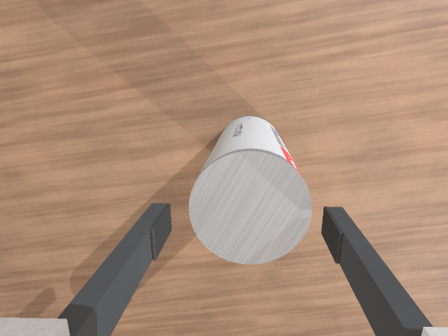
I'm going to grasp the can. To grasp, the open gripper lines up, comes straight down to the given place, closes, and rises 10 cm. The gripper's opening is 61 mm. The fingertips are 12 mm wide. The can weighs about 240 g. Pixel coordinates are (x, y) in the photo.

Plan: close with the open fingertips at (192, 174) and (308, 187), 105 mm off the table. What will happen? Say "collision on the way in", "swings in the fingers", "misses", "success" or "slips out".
success
